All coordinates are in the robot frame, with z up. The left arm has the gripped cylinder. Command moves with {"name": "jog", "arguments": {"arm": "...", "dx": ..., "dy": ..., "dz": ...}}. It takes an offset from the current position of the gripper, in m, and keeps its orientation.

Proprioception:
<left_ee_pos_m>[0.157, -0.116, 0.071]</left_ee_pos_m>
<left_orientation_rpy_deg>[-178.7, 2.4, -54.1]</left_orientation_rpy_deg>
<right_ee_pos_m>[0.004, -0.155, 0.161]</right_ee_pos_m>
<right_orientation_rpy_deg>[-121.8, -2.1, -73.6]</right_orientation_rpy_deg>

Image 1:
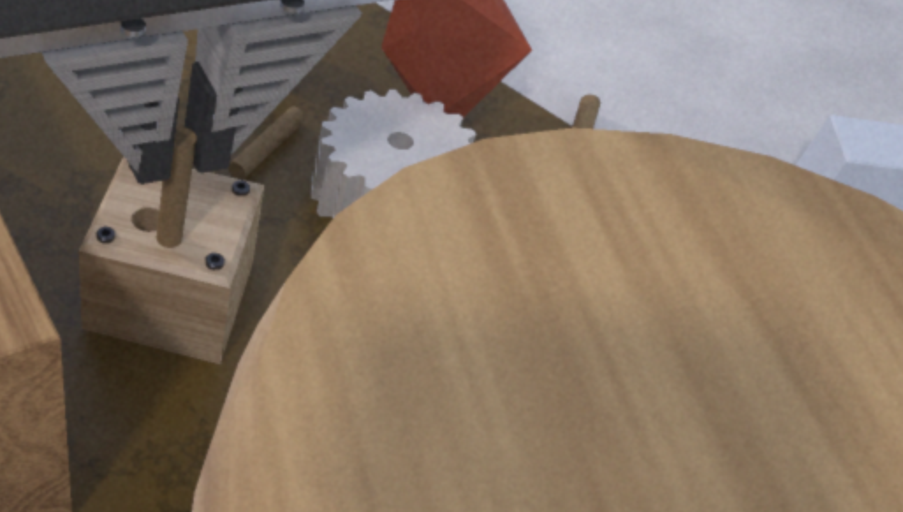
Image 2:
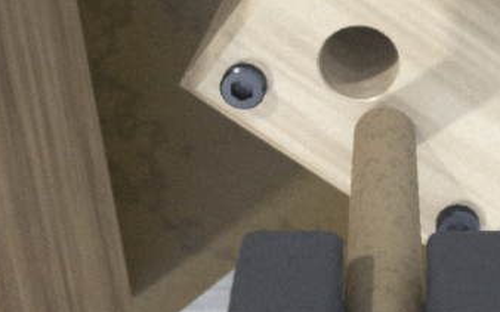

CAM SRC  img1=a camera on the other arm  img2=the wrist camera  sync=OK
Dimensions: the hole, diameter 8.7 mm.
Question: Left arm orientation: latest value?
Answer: [-178.7, 2.4, -54.1]
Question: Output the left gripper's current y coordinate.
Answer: -0.116
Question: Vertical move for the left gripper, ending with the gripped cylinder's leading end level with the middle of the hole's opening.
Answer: {"name": "jog", "arguments": {"arm": "left", "dx": 0.000, "dy": 0.000, "dz": 0.000}}
